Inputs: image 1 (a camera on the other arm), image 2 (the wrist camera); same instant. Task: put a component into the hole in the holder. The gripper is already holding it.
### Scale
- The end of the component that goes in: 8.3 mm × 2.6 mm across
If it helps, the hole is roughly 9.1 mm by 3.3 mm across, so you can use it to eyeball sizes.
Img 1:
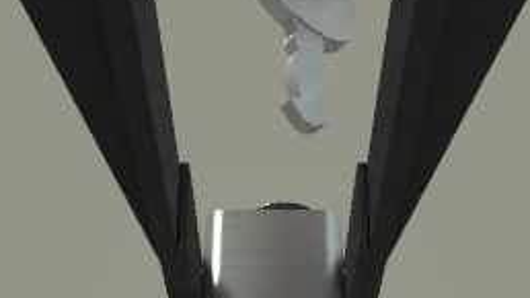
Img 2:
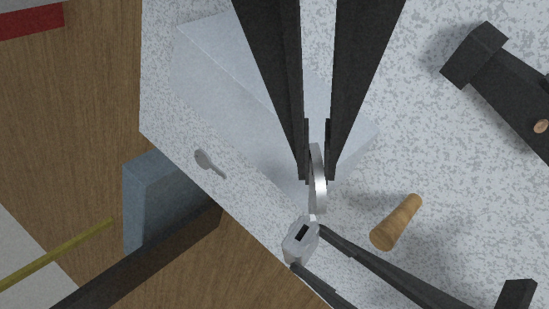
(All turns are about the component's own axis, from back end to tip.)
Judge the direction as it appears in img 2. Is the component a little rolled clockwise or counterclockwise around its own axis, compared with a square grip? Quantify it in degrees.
9 degrees counterclockwise
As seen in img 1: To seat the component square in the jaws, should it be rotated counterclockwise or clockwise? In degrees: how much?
9 degrees counterclockwise
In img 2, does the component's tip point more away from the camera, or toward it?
Away
